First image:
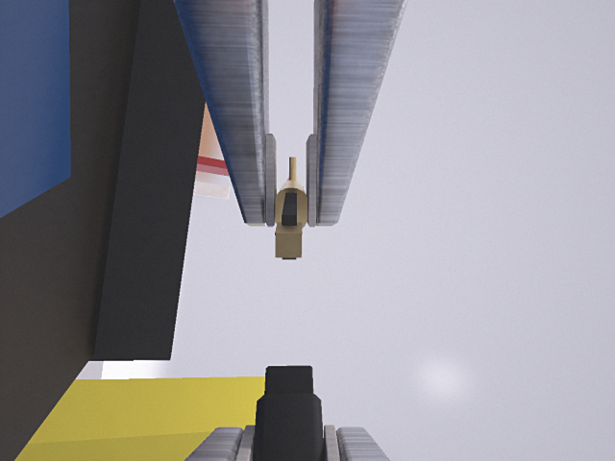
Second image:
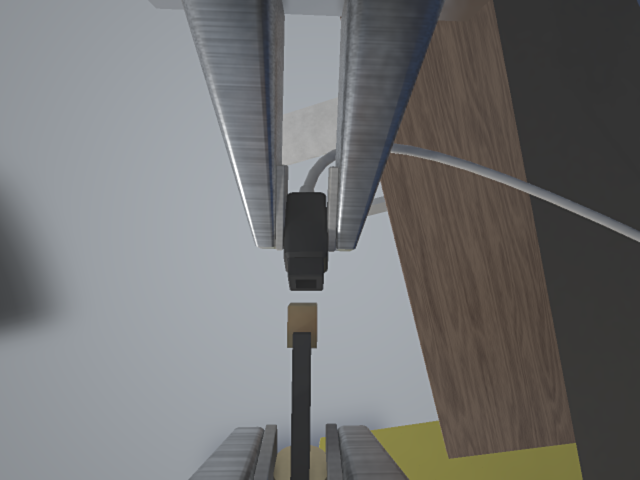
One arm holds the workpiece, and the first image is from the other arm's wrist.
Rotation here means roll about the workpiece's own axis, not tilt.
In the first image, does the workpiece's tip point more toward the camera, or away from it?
toward

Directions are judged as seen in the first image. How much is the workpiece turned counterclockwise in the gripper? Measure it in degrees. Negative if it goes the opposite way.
0
